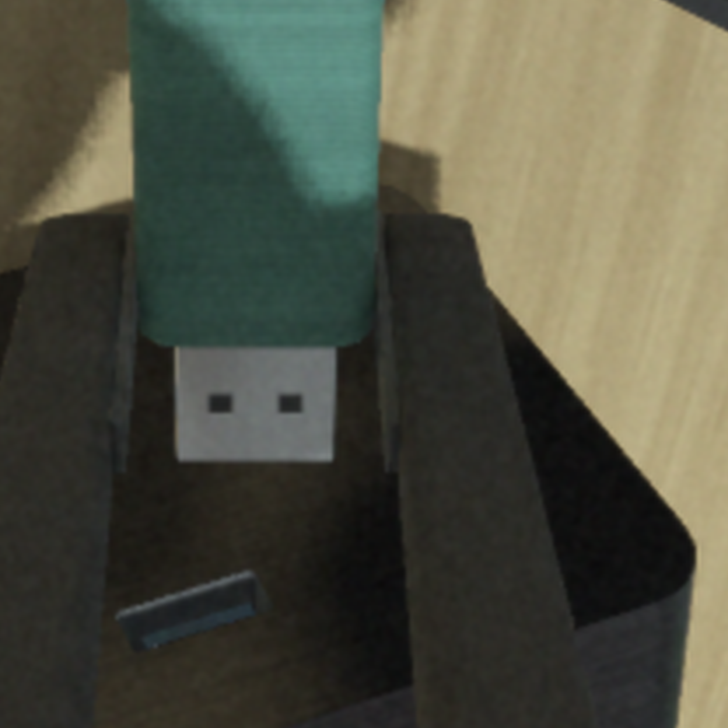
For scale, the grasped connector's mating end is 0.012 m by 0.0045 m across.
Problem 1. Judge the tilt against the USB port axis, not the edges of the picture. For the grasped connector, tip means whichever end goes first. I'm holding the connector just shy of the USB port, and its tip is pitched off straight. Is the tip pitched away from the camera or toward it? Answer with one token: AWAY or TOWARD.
TOWARD
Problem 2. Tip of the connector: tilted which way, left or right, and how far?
2° to the left
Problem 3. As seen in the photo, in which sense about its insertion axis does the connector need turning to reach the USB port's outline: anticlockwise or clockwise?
anticlockwise
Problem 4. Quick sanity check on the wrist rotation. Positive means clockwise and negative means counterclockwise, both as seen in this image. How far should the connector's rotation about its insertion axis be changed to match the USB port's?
-22°
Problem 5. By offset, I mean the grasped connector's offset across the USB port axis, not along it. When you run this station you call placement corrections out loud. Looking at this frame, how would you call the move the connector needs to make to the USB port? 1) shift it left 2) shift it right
1
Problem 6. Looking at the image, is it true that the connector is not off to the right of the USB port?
No
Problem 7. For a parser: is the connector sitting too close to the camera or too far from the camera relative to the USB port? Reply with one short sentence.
It is too close to the camera.
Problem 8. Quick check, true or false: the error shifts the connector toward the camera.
True
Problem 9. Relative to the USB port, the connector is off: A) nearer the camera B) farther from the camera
A
